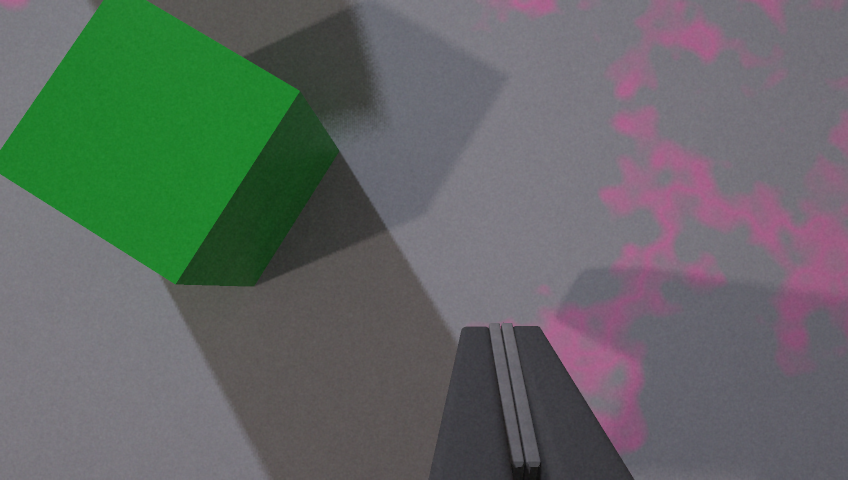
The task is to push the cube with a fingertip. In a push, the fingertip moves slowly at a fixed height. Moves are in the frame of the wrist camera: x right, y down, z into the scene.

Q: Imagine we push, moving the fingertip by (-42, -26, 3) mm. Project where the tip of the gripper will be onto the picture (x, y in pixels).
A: (228, 176)

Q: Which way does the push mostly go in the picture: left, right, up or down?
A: left

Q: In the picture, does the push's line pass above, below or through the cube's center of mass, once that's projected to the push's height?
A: Through it

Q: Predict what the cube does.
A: It slides along with almost no turn.
